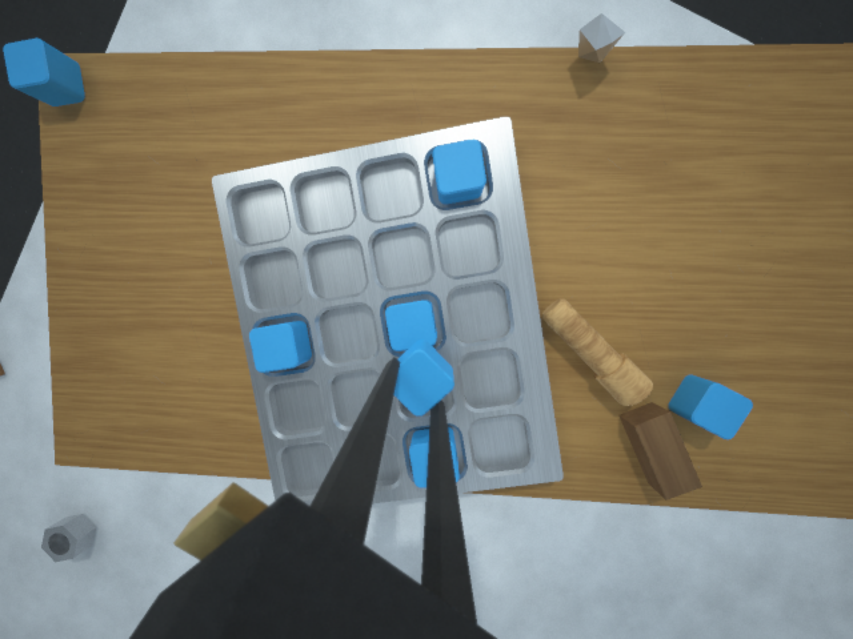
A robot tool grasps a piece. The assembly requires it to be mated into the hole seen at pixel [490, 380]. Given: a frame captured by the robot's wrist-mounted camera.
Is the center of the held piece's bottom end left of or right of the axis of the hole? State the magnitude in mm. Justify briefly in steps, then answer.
Leading end at (421, 369), hole at (490, 380)
Gap along the axis ≈ 21.8 mm
Pushed straight in, it lands at (424, 361)
Its miss has a component of 66.9 px left
Scale that way ≈ 1.6 px/mm
Offset = 66.9 / 1.6 = 41.8 mm
Answer: left, 41.8 mm
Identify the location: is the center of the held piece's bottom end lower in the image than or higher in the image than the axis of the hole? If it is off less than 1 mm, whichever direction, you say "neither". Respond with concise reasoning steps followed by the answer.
Leading end at (421, 369), hole at (490, 380)
Gap along the axis ≈ 21.8 mm
Pushed straight in, it lands at (424, 361)
Its miss has a component of 17.8 px up in the image
Scale that way ≈ 1.57 px/mm
Offset = 17.8 / 1.57 = 11.3 mm
Answer: higher
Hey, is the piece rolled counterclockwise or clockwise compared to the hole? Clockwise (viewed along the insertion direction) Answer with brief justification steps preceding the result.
Across its leading end, its midline runs from (405, 353) to (437, 385)
Matched to the hole, that would run from (417, 347) to (425, 390)
So it's rolled about 34° counterclockwise
Answer: counterclockwise
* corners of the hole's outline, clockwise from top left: (458, 357), (514, 348), (523, 403), (467, 411)
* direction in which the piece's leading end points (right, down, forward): [0.05, -0.17, 0.98]
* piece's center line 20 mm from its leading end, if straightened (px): (418, 378)
